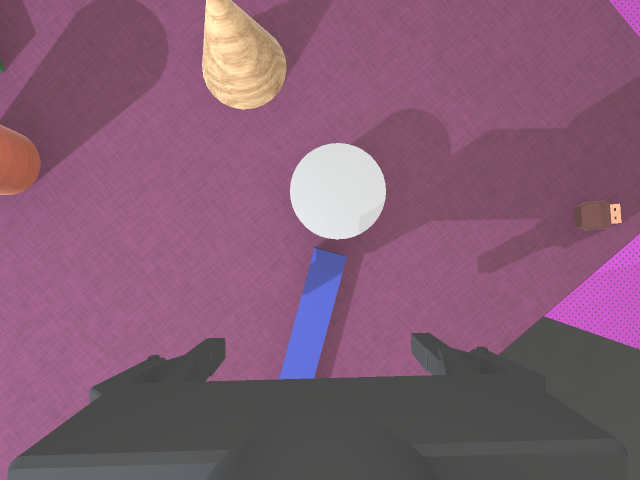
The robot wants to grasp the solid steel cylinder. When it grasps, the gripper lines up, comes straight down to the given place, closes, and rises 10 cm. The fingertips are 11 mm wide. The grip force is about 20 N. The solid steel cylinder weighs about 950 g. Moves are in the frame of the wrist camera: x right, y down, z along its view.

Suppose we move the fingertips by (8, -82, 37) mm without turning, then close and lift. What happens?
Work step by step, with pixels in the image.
Open fingertips: (255, 204) and (406, 201)
Their height above the table: 21 mm
Way in: clear.
The fingers overlap it by 33 mm from their tips.
Width at the pads: 53 mm
Once gripped, the pads press on it head-on.
Weight: about 950 g
Center of mass: (335, 197), 3 mm horizontally from the middle of where it's gripped
The pads can hold that.
Answer: It's held firmly, and lifts cleanly.
